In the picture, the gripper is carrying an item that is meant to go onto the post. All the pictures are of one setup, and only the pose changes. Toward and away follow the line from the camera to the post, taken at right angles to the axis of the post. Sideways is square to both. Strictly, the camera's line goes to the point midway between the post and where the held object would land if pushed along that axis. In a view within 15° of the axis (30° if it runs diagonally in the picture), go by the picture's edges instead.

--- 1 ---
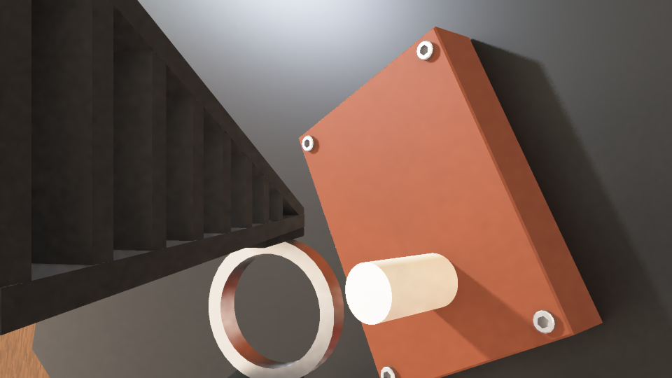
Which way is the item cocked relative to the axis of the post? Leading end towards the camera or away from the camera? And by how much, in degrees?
away, 21°

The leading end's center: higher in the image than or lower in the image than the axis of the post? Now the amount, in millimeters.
higher, 0.8 mm
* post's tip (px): (367, 293)
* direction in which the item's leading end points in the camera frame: [0.40, 0.02, 0.92]
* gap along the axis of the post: 27.0 mm

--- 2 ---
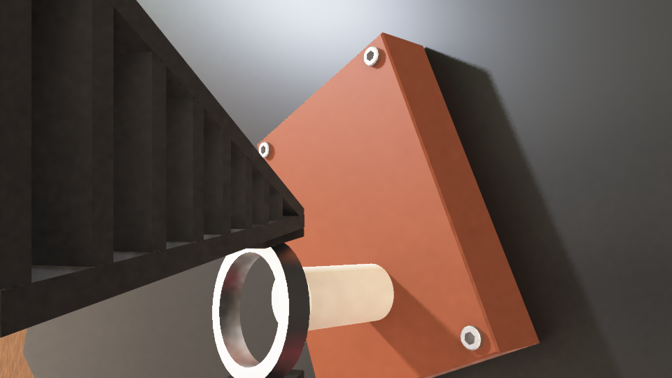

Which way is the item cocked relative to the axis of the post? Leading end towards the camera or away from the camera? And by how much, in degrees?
towards, 3°

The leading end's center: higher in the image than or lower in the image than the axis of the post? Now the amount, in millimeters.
lower, 1.5 mm
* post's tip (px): (290, 300)
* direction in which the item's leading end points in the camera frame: [0.77, 0.12, 0.63]
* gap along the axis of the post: 11.3 mm

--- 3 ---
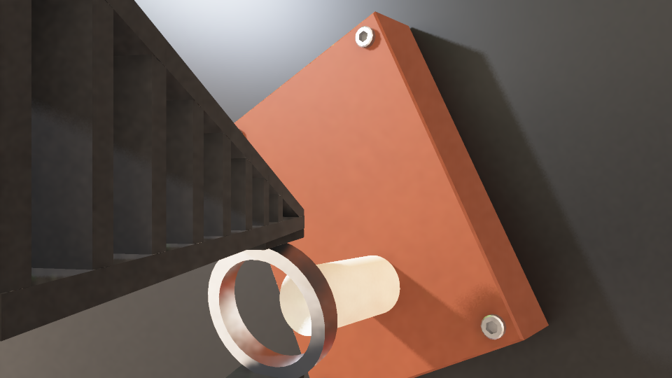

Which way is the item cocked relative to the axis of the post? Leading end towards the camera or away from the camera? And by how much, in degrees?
away, 2°
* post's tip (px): (305, 301)
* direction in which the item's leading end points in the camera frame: [0.49, -0.22, 0.84]
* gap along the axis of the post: 4.4 mm

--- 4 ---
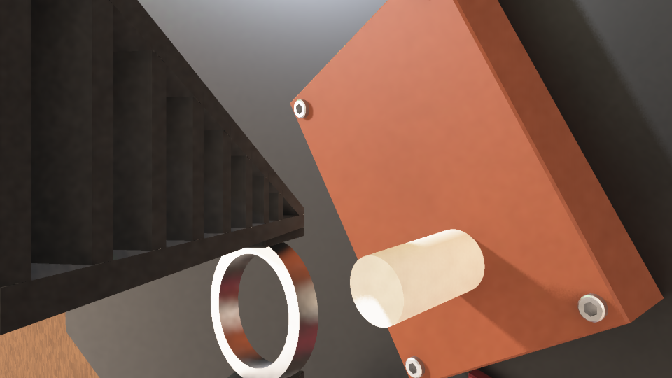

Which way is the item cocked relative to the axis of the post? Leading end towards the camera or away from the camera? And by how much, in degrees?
away, 6°
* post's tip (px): (375, 291)
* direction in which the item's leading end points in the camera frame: [0.70, 0.00, 0.71]
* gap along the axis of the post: 12.9 mm

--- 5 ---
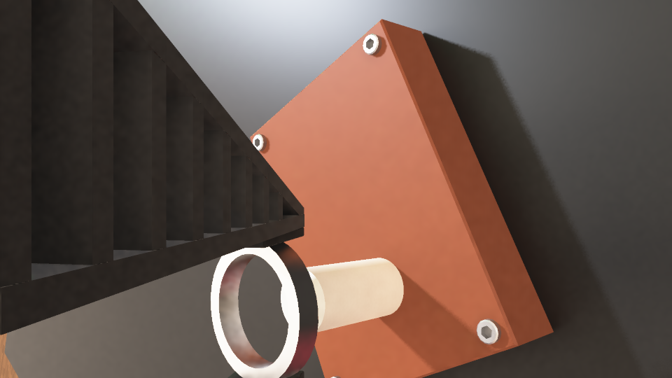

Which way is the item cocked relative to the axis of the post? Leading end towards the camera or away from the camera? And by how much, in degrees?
0°

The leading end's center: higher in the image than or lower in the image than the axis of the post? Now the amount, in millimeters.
0.0 mm
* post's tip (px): (302, 301)
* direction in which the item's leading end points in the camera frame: [0.70, 0.00, 0.71]
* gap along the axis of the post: 10.2 mm

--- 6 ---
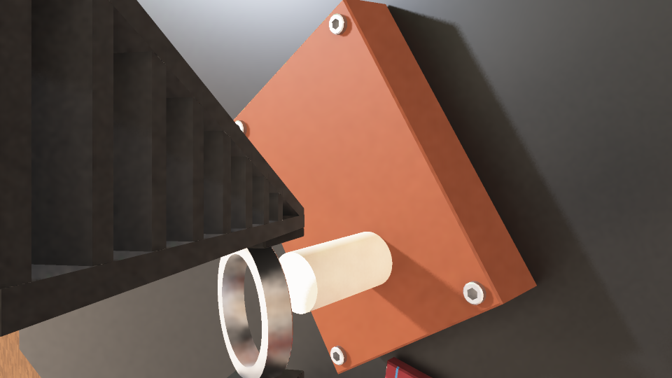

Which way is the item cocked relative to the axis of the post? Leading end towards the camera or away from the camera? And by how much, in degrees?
towards, 15°

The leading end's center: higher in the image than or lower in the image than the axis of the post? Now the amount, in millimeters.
lower, 3.0 mm
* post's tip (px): (295, 283)
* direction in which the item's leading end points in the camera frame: [0.87, -0.06, 0.49]
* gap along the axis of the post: 15.2 mm

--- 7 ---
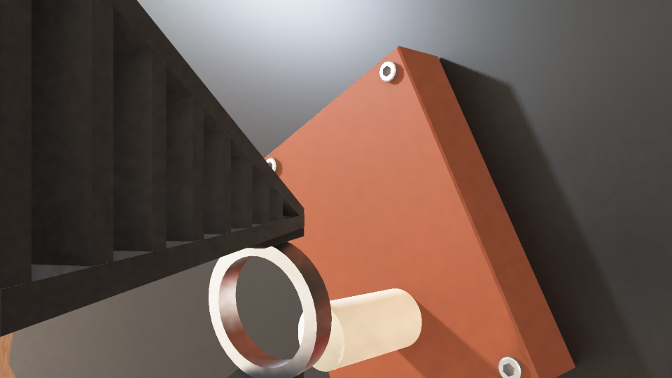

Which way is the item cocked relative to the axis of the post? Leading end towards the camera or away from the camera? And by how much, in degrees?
away, 8°

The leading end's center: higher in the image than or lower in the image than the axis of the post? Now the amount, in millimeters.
higher, 9.9 mm
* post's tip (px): (320, 337)
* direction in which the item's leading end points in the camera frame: [0.57, -0.10, 0.82]
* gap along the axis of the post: 10.7 mm

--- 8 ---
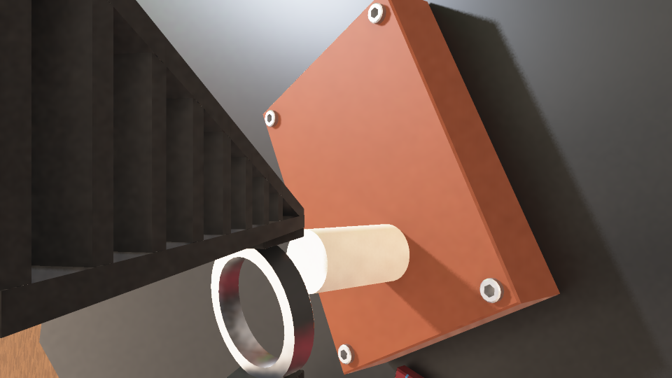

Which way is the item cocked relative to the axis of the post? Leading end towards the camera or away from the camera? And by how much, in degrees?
towards, 2°

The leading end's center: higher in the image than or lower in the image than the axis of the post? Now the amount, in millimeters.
lower, 9.4 mm
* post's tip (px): (306, 261)
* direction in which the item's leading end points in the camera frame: [0.73, -0.16, 0.66]
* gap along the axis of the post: 12.8 mm
